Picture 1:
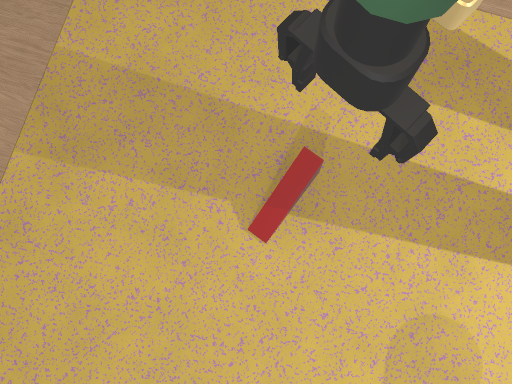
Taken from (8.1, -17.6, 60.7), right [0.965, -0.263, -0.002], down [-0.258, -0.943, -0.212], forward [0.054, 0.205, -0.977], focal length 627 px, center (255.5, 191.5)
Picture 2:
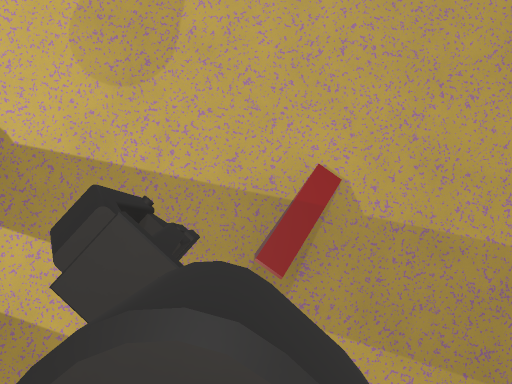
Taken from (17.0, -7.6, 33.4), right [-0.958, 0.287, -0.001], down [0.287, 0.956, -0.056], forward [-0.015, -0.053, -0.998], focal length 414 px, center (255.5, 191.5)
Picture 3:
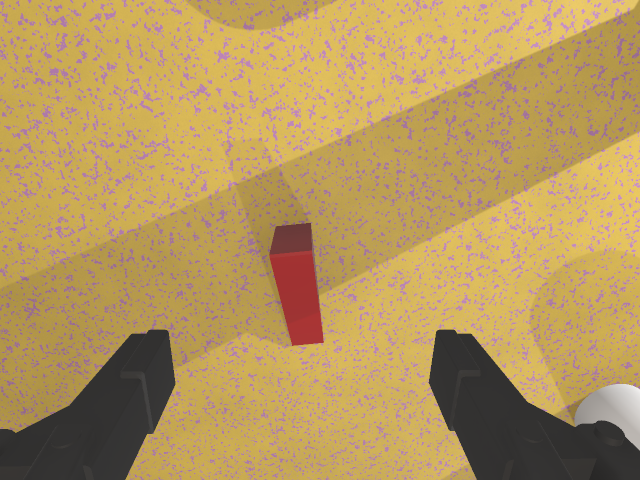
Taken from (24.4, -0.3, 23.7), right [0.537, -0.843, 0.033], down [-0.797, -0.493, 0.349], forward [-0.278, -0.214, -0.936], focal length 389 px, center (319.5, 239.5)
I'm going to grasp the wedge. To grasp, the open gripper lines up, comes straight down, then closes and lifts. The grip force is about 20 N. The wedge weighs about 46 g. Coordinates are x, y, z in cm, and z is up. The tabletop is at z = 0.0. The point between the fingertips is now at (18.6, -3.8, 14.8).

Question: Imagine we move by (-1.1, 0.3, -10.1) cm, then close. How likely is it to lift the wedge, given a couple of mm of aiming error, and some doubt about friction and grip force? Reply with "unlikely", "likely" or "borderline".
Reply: borderline

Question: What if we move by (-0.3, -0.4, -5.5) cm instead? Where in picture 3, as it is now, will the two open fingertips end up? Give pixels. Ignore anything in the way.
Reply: (222, 281) and (394, 282)

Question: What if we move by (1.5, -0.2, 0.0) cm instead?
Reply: (205, 318) and (473, 319)
